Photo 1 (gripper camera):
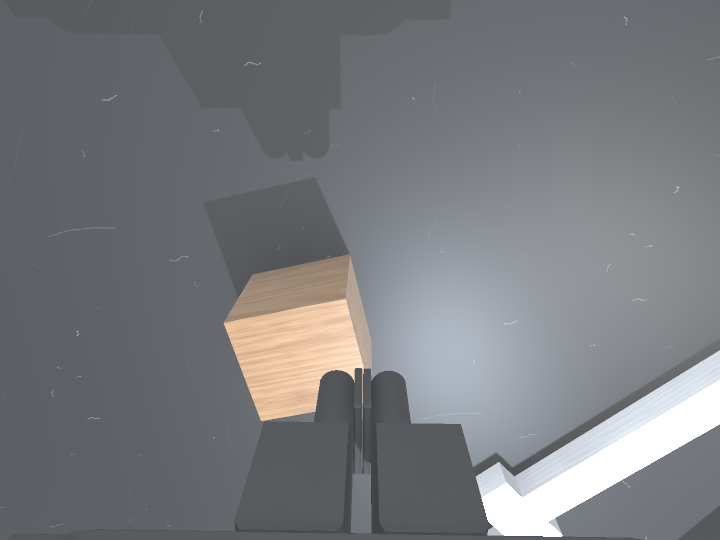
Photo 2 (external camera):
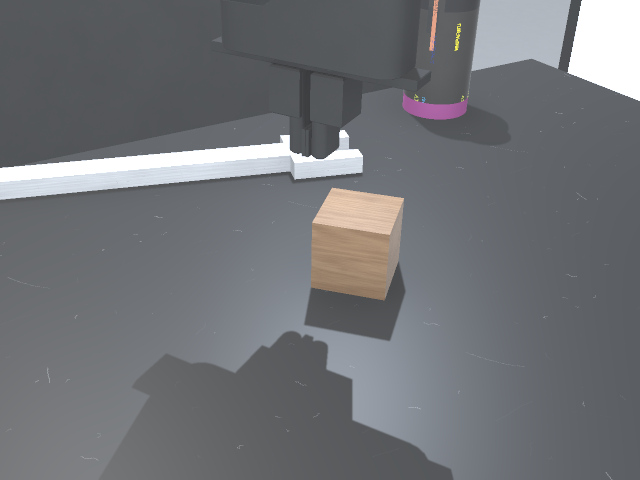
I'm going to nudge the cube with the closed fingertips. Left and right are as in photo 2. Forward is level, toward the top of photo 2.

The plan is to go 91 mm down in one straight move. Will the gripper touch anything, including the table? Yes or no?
Yes
